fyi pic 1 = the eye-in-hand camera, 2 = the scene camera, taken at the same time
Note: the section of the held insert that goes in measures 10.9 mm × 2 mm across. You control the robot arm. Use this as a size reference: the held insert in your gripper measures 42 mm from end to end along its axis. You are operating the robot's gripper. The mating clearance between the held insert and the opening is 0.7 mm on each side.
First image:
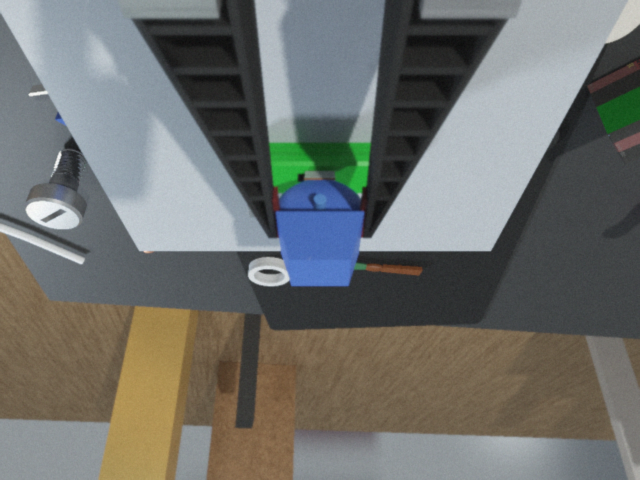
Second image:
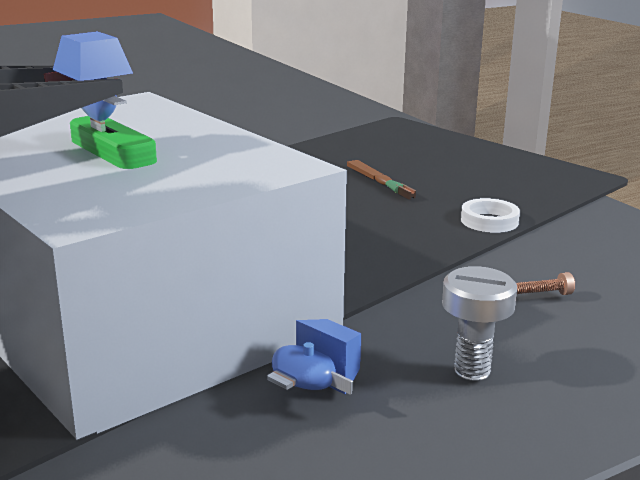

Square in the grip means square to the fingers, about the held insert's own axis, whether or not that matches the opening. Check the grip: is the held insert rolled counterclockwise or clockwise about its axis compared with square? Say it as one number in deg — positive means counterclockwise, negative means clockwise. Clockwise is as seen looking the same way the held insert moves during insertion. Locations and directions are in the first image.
0
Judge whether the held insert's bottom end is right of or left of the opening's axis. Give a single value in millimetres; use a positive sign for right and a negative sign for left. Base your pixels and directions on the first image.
1
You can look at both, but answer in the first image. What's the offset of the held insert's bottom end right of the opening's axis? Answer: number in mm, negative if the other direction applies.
1
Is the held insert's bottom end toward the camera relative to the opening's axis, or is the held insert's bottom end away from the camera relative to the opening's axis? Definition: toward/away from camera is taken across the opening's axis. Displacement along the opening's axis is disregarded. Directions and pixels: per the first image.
Toward
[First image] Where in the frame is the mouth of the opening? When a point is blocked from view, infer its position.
[316, 177]
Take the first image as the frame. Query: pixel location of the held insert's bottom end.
[320, 172]
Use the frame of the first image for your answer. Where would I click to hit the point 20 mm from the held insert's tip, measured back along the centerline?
[320, 217]
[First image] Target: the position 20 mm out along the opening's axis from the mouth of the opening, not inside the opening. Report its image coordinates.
[315, 222]
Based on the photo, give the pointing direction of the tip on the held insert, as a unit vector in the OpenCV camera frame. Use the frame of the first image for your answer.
[0.00, -0.84, 0.54]
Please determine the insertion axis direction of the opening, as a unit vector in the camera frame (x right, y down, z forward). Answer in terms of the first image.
[0.00, -0.84, 0.54]
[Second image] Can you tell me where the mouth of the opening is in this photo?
[106, 129]
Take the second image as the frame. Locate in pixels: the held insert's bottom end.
[98, 128]
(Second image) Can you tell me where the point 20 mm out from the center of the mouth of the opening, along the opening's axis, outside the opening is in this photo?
[103, 86]
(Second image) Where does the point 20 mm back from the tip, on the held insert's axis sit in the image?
[94, 85]
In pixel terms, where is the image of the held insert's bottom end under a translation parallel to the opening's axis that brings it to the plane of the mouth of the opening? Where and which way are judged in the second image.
[98, 130]
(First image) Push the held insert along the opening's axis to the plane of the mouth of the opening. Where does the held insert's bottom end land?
[320, 171]
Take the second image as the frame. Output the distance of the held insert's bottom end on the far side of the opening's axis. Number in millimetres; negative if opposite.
0
